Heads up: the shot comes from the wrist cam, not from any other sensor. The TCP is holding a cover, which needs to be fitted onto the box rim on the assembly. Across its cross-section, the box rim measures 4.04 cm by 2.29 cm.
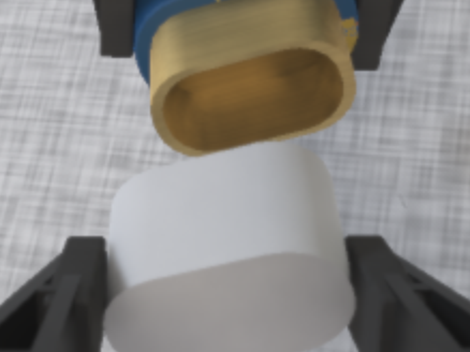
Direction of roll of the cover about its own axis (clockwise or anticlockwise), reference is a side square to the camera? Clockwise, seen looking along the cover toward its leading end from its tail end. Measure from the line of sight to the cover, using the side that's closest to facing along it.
Anticlockwise
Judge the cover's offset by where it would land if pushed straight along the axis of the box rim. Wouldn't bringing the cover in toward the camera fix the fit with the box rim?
Yes
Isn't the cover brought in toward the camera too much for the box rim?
No
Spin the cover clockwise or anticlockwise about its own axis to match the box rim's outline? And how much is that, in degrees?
0°
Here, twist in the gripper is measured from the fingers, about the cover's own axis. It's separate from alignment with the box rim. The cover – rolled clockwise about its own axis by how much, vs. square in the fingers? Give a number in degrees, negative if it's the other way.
-17
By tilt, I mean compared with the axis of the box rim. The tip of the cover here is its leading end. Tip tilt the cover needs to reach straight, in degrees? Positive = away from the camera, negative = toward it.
-2°
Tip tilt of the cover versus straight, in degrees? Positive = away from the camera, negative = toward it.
+2°
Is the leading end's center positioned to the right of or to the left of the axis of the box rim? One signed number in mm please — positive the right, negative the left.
-7.8
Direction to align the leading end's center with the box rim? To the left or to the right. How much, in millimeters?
7.8 mm right
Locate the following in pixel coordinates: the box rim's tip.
[252, 102]
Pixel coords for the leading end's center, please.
[221, 205]
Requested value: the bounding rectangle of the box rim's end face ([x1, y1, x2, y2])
[150, 40, 355, 157]
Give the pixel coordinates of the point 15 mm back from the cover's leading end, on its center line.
[224, 259]
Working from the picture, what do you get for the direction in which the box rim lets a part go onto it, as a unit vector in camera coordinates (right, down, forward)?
[-0.02, -0.72, 0.69]
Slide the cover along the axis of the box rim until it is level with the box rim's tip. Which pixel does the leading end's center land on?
[218, 154]
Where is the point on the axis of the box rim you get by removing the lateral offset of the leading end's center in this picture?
[258, 152]
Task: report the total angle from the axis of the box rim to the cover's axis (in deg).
2
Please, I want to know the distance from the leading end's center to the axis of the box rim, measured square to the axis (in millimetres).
14.9
